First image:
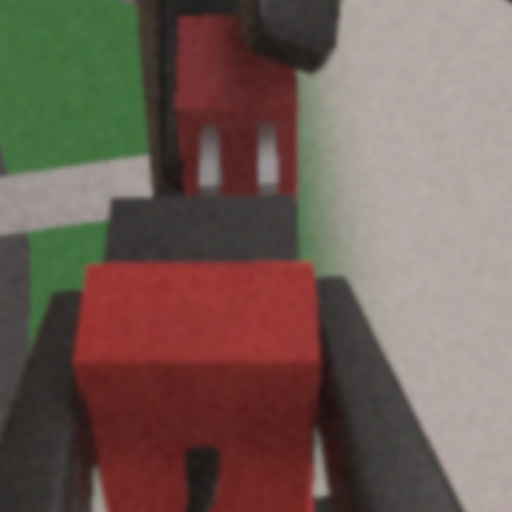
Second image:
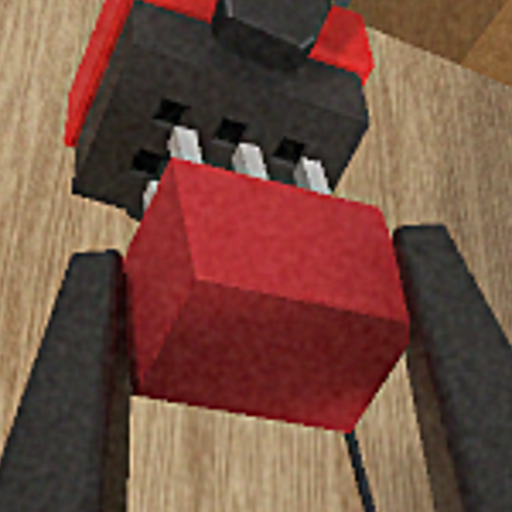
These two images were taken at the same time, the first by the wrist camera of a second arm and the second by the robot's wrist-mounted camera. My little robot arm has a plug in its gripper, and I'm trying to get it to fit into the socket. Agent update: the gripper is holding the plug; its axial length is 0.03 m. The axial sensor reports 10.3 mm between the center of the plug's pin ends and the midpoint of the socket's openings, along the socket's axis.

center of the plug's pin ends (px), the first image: (240, 224)
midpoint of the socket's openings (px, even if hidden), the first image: (208, 278)
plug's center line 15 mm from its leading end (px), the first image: (240, 143)
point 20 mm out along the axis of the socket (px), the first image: (212, 176)
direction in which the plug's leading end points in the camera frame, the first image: [-0.03, 0.80, -0.61]
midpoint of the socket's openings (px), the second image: (218, 159)
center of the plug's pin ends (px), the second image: (232, 179)
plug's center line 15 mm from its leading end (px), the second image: (253, 263)
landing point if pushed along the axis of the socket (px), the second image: (229, 131)
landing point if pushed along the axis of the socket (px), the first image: (240, 279)
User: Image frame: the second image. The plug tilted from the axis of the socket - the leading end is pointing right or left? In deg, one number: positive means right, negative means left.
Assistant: -7
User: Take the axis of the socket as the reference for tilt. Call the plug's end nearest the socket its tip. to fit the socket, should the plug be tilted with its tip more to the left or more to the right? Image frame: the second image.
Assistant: right
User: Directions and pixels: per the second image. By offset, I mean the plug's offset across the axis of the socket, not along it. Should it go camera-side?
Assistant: No.
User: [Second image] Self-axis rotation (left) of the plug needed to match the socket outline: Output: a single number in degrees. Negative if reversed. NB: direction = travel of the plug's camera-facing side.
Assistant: 1
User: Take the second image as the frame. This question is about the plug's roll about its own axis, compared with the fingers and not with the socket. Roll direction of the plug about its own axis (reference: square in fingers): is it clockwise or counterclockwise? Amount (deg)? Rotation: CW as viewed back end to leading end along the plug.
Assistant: 27 degrees clockwise
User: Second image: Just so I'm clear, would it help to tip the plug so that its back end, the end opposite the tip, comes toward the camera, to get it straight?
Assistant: Yes
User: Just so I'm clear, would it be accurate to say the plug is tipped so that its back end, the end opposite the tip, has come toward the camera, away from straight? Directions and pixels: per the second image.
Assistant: No
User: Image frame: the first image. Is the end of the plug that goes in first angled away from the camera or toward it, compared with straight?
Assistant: away
